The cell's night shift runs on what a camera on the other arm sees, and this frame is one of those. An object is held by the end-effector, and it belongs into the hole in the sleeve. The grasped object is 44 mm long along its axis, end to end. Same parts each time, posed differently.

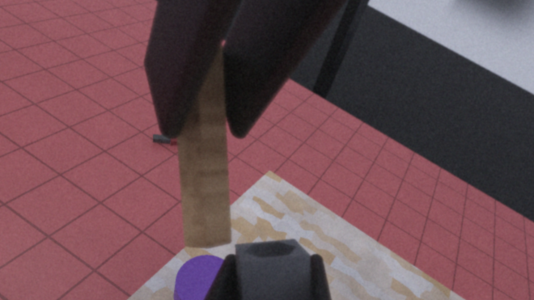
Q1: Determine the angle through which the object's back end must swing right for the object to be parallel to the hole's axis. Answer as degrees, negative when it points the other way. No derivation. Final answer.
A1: 0
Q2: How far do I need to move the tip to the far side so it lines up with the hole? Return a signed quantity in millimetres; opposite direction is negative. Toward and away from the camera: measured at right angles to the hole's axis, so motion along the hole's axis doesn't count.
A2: 4.3
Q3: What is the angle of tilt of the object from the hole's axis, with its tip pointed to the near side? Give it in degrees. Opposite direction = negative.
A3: 0
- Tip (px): (209, 241)
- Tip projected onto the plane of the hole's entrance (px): (210, 258)
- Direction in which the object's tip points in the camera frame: [0.02, 0.99, 0.15]

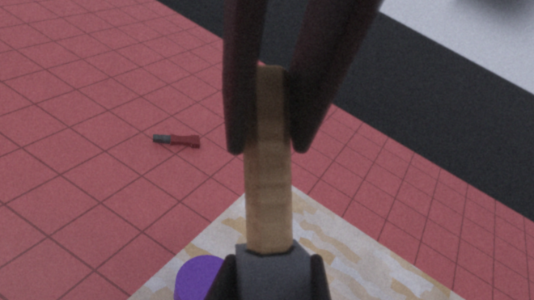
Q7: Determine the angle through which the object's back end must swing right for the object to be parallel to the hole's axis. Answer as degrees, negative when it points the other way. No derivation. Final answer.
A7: 0
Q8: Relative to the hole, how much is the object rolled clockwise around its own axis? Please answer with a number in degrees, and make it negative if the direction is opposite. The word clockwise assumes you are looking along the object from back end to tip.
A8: 0
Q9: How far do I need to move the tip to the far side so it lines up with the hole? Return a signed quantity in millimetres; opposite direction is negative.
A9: 0.0
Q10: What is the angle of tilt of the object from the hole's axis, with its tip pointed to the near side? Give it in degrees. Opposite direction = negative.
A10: 0
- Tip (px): (270, 247)
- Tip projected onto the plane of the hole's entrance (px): (270, 249)
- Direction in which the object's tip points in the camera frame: [0.02, 0.99, 0.15]

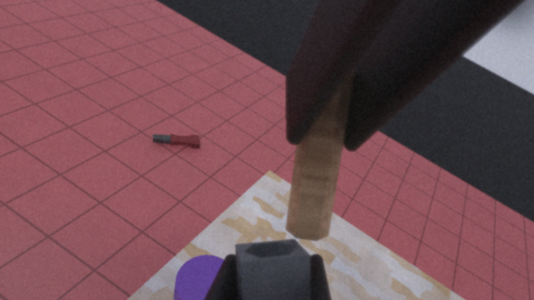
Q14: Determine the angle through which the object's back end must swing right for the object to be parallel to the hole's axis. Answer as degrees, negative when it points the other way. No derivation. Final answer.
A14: -8
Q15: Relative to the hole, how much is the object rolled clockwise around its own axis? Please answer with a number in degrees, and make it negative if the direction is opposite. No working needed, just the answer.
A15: 18
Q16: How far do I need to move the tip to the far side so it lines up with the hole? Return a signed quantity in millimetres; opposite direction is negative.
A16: -6.0
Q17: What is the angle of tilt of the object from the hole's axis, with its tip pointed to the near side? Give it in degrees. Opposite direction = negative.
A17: -4
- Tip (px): (306, 234)
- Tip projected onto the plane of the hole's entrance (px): (306, 241)
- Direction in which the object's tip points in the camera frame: [-0.13, 0.97, 0.21]

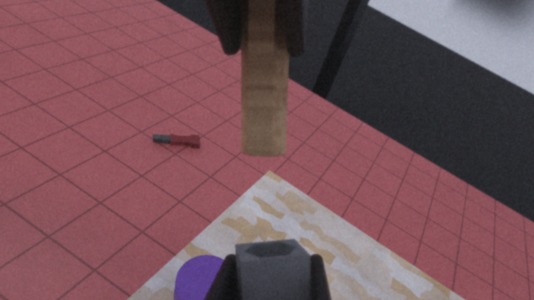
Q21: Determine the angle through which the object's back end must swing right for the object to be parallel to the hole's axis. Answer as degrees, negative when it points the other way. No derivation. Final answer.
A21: -3
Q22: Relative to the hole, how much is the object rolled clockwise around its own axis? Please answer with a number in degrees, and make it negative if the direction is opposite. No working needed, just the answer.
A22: 20
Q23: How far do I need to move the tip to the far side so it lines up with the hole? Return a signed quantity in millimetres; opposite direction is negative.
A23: -6.6
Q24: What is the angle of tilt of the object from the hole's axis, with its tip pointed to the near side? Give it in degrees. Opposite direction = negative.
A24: -6
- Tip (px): (263, 154)
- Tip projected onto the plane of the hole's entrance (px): (266, 242)
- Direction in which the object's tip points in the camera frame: [-0.04, 0.97, 0.24]
